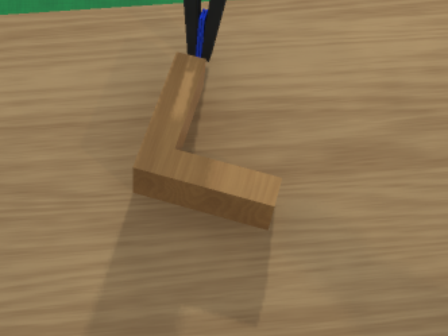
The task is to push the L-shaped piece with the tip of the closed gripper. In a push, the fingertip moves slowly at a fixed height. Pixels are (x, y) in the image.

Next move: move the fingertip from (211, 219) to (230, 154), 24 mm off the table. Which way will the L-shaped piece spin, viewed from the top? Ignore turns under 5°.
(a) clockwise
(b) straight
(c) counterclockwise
c
